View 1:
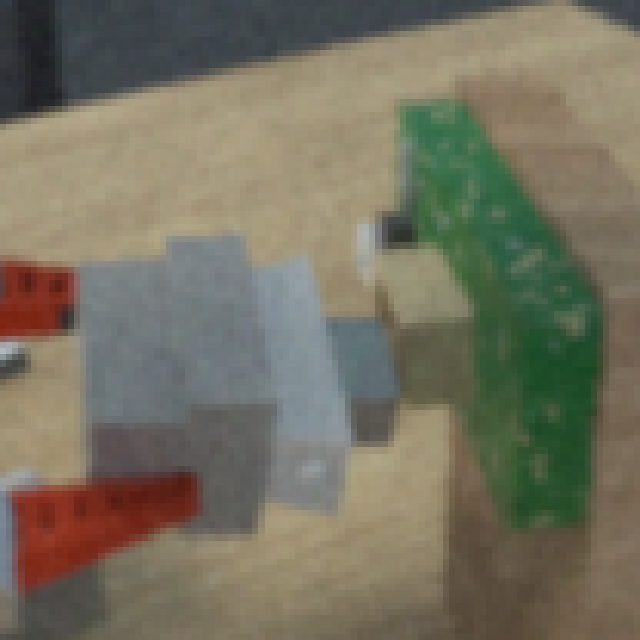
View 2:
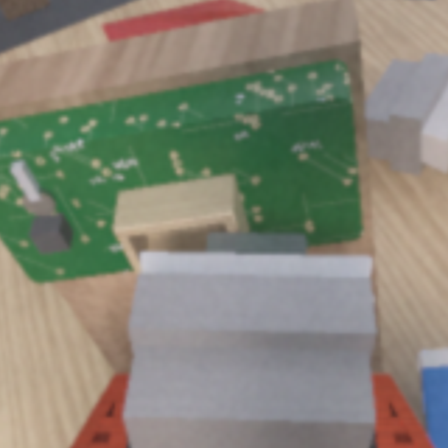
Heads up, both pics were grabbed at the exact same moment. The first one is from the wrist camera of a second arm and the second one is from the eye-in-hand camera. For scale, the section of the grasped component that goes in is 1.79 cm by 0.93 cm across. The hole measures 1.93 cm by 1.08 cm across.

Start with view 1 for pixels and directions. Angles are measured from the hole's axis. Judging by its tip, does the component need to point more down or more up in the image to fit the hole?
up

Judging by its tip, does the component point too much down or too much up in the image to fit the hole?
down

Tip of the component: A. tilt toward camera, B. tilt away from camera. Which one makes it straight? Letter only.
A

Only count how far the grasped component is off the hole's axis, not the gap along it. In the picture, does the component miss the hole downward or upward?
It misses downward in the picture.

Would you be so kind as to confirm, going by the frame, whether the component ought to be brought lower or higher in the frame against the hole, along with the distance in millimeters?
Higher, 7.5 mm

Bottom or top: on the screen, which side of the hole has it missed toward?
bottom

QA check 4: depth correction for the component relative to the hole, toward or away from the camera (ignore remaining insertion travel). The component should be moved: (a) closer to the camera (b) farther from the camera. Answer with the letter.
b
